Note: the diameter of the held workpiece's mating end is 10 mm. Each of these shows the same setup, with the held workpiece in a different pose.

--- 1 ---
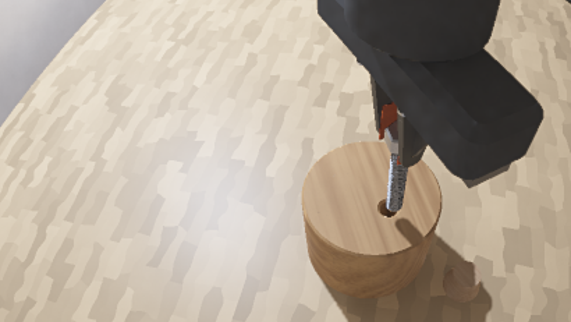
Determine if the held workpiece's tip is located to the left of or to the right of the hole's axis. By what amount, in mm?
3.0 mm right
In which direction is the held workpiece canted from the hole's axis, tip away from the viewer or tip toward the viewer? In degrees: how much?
0°
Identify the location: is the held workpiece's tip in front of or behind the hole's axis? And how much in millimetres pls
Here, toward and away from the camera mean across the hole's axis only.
3.5 mm in front
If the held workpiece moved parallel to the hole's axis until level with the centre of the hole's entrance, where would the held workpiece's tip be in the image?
(392, 213)
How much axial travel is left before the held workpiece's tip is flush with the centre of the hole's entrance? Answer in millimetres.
9.4 mm

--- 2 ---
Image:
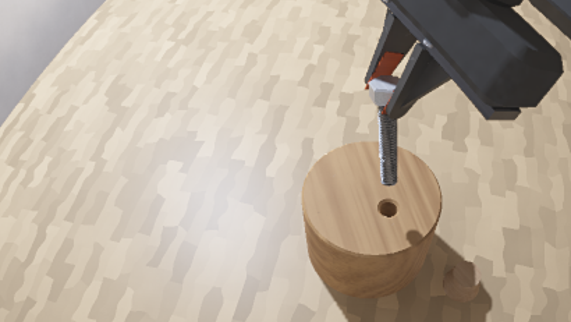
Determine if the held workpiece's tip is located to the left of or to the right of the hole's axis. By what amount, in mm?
2.2 mm left
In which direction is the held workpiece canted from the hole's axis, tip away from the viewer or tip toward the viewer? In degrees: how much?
10° toward
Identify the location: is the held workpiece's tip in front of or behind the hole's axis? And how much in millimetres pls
0.6 mm behind
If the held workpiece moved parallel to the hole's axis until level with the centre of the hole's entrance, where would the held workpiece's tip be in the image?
(385, 206)
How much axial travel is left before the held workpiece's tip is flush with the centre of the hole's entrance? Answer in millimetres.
26.7 mm

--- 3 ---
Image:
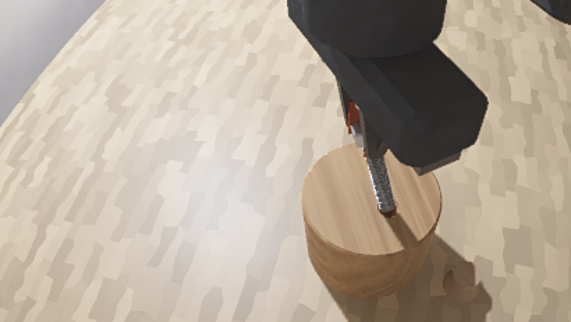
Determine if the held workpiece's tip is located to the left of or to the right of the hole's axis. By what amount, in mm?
1.3 mm left
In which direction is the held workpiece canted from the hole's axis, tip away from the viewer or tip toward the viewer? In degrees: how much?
5° toward
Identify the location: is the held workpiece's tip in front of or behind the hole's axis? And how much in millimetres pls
1.1 mm in front
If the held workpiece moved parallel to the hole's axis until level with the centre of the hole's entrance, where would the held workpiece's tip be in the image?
(386, 209)
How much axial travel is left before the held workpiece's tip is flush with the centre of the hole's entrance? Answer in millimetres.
4.2 mm

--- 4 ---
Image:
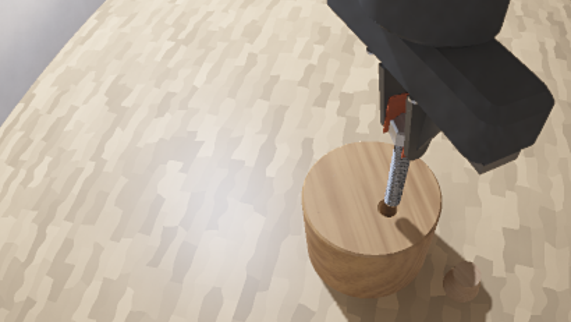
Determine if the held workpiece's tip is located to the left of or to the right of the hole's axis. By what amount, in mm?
1.4 mm right
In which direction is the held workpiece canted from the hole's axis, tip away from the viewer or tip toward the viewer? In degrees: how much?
1° toward
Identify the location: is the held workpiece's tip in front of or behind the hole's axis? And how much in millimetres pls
1.8 mm in front
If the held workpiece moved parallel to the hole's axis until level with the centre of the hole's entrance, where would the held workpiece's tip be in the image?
(390, 211)
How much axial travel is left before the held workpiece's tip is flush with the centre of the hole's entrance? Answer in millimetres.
11.6 mm

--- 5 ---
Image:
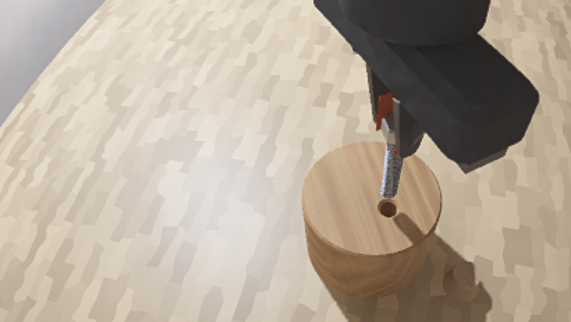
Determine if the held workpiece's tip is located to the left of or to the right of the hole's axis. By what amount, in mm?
1.6 mm left
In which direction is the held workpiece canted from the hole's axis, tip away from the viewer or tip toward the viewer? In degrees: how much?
3° away
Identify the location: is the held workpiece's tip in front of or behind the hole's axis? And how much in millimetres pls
2.7 mm behind
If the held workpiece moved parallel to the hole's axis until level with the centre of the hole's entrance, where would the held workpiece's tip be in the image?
(386, 204)
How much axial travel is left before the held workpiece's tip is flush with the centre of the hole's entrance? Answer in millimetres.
13.1 mm

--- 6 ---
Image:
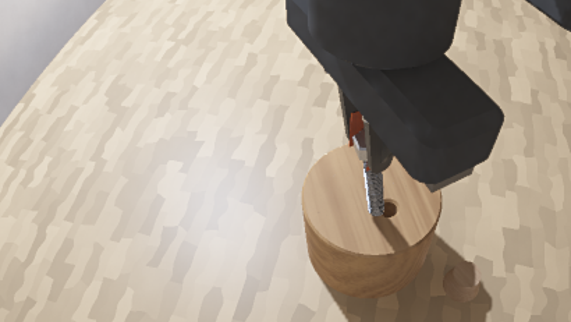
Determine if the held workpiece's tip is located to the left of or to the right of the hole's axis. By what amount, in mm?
7.2 mm left
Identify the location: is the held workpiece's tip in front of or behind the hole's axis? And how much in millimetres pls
5.6 mm in front
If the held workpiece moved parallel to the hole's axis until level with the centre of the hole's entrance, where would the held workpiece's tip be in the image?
(375, 214)
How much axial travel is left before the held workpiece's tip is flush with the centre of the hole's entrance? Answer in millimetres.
4.3 mm

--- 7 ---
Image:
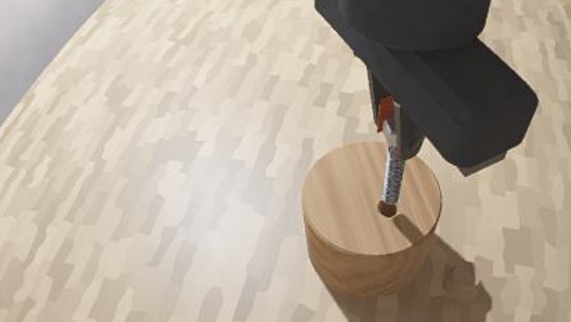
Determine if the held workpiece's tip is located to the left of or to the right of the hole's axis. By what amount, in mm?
0.0 mm
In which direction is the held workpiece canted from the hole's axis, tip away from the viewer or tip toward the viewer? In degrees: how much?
0°
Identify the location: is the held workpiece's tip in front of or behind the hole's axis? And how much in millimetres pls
0.0 mm
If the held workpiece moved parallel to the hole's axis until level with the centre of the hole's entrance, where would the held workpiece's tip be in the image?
(388, 208)
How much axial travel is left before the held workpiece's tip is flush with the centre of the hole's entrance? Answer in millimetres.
10.8 mm

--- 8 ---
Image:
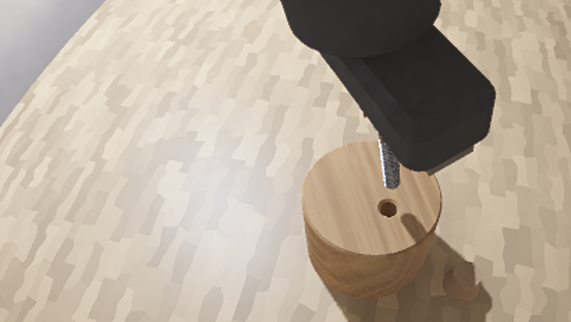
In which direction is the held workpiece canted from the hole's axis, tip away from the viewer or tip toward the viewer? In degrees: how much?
3° away
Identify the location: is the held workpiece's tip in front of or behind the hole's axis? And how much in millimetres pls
6.1 mm behind
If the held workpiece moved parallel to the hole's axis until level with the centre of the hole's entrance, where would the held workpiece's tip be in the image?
(389, 200)
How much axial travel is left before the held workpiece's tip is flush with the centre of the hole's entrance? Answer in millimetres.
17.9 mm
